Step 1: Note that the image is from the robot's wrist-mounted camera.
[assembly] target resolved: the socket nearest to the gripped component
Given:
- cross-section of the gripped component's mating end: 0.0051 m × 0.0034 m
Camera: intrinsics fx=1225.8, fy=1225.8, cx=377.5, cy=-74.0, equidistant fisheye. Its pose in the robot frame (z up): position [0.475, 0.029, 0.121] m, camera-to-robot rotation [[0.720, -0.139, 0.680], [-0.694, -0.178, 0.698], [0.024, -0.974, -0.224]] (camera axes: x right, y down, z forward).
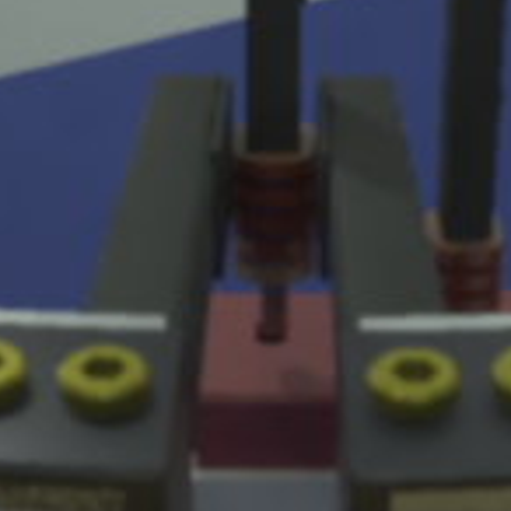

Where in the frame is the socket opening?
[270, 332]
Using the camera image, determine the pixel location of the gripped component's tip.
[275, 325]
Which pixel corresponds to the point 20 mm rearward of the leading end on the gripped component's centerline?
[273, 178]
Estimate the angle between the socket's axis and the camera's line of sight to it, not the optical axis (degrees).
58
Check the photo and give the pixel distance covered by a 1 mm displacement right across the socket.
7.8
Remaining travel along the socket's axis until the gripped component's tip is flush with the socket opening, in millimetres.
5.3 mm
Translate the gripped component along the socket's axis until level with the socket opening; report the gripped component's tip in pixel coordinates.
[275, 361]
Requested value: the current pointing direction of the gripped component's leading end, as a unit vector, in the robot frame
[0.00, 0.00, -1.00]
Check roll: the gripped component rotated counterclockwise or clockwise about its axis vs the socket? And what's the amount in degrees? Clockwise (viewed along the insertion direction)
Hard to tell from this view: probably between 33 deg clockwise and 6 deg counterclockwise. I'd look again from closer, or from another side.
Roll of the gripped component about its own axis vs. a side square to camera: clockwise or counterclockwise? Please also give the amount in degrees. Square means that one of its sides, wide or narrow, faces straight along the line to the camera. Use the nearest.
Unclear from this view: probably between 24 deg clockwise and 16 deg counterclockwise. I'd look again from closer, or from another side.
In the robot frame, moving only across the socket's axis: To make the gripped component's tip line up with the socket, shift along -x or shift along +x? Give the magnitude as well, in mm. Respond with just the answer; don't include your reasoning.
3.9 mm +x
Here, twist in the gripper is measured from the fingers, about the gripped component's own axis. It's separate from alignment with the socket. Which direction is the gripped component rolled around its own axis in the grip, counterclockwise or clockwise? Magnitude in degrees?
Unclear from this view: somewhere between 28 deg clockwise and 11 deg counterclockwise. I'd look again from closer, or from another side.
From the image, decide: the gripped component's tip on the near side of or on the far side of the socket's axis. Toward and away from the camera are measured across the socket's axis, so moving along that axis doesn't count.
near side
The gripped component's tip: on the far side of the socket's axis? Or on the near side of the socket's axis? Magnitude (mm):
6.9 mm to the near side
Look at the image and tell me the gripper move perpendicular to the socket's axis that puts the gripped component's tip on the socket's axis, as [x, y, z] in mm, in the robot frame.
[3.9, 5.7, 0.0]
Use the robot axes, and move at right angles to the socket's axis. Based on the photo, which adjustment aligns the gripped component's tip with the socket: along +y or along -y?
+y
